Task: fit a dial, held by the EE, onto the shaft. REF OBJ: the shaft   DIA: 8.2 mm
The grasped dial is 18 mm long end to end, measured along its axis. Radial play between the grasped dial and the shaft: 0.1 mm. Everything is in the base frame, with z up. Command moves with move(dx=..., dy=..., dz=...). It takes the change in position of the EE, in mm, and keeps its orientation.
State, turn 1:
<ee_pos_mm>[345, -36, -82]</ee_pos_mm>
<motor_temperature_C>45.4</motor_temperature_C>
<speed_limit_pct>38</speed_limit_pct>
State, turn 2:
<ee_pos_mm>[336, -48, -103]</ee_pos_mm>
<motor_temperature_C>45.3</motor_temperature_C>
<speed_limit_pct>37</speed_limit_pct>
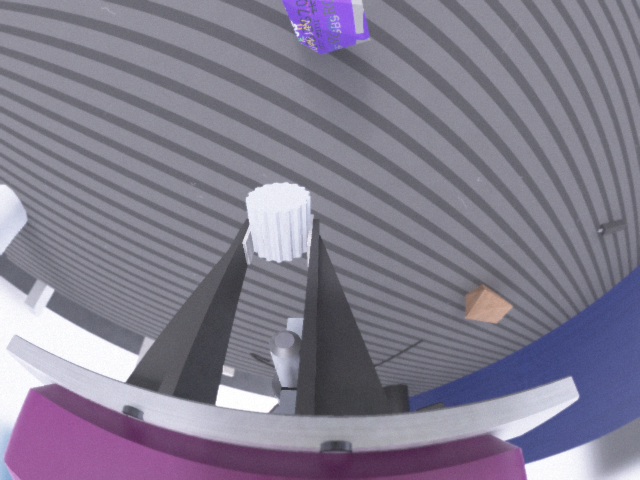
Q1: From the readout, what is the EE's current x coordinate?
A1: 336 mm
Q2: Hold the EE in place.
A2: move(dx=0, dy=0, dz=0)
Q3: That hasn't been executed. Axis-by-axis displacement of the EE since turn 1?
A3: [-9, -12, -21]
